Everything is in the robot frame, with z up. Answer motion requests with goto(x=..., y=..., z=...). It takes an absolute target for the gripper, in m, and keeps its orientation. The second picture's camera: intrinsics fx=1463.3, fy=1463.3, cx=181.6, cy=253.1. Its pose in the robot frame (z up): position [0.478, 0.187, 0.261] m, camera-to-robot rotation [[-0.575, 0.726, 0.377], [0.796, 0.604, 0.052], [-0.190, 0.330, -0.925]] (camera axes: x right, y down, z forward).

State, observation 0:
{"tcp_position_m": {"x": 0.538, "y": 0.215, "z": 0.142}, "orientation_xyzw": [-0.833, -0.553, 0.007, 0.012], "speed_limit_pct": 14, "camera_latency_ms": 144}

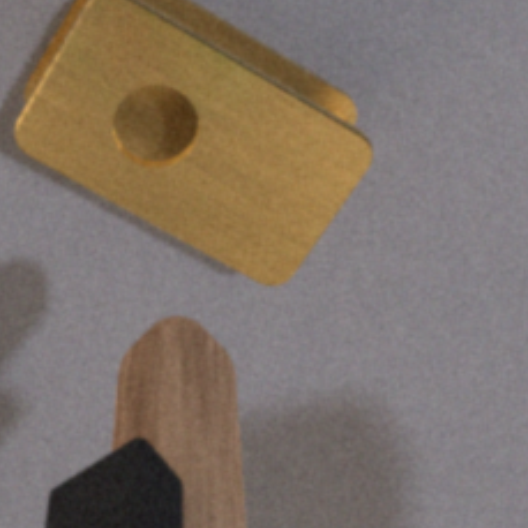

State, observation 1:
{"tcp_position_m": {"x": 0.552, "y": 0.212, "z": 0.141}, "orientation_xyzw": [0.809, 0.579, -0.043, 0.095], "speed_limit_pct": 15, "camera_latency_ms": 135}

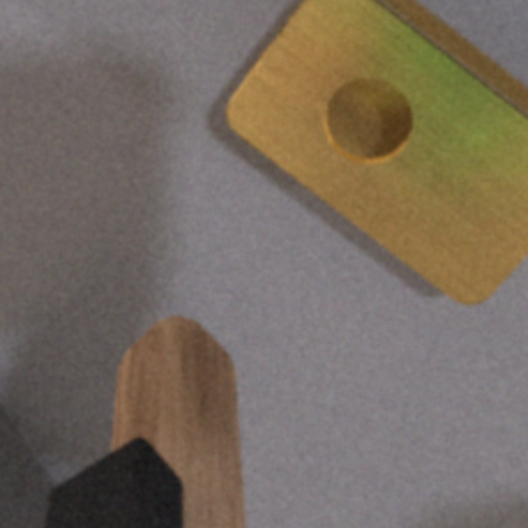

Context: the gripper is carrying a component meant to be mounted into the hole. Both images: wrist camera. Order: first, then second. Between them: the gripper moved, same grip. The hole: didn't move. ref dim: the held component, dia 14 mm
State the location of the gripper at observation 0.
{"x": 0.538, "y": 0.215, "z": 0.142}
